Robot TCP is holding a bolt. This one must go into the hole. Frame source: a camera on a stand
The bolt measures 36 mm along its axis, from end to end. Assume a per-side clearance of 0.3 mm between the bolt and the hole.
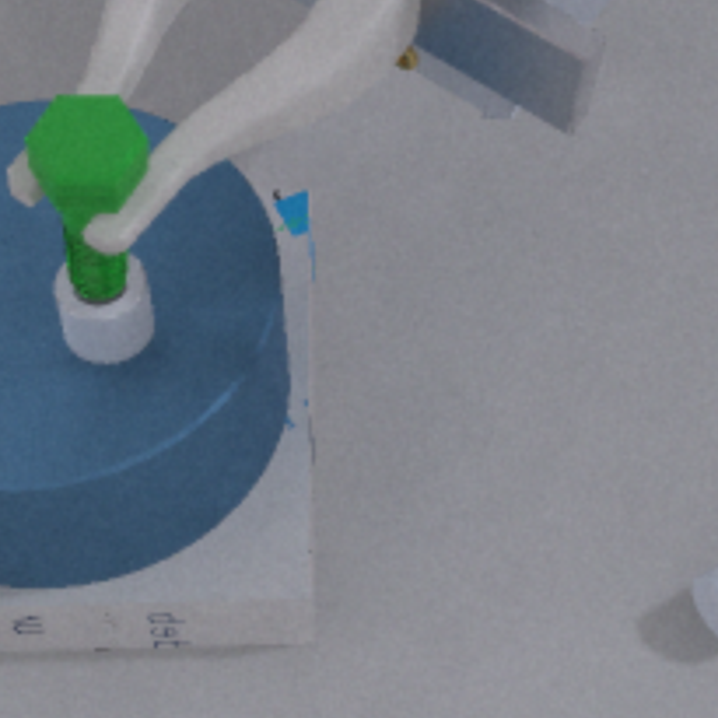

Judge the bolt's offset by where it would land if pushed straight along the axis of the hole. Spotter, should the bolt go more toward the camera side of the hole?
No

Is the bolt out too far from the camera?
No

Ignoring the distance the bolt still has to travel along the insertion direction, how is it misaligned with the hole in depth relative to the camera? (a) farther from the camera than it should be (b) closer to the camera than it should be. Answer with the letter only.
b

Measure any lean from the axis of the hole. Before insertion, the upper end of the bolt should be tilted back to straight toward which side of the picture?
Left

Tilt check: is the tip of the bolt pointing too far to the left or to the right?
left

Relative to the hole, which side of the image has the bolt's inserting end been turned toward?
Left

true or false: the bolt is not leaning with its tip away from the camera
false
